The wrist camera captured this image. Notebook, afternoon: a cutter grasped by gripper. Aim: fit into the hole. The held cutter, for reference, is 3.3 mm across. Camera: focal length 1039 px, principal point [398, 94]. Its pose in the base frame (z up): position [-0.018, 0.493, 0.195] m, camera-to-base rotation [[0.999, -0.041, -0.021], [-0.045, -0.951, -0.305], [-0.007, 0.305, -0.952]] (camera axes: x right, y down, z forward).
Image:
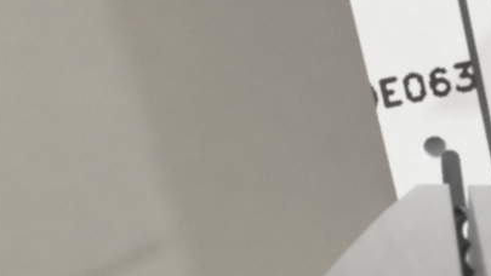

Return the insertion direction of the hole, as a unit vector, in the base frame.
[0.00, 0.00, -1.00]
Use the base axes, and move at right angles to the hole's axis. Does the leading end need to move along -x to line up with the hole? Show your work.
Move right ≈ -2.5 mm, along [1.00, 0.05, 0.00]
Move to the far side ≈ 0.9 mm, along [0.05, -1.00, 0.00]
x: -2.5 × 1.0 + 0.9 × 0.05 = -2.5 mm
=> yes
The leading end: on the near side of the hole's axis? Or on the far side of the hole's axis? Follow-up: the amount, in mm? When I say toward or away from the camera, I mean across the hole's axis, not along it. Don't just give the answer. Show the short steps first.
Leading end at [450, 158], hole at [434, 147]
Gap along the axis ≈ 7.8 mm
Pushed straight in, it lands at [448, 141]
Its miss has a component of 4.9 px to the near side
Scale that way ≈ 5.38 px/mm
Offset = 4.9 / 5.38 = 0.9 mm
=> near side, 0.9 mm
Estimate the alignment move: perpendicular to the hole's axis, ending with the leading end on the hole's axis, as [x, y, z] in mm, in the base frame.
[-2.4, -1.0, 0.0]
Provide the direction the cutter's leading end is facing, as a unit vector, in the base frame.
[0.00, 0.00, -1.00]
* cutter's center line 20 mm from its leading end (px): [455, 207]
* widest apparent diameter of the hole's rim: 24 px
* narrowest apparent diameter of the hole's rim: 22 px
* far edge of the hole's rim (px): [435, 159]
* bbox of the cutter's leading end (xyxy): [440, 148, 460, 167]
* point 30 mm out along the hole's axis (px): [440, 220]
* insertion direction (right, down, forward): [0.01, -0.31, 0.95]
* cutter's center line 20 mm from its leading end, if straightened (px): [455, 207]
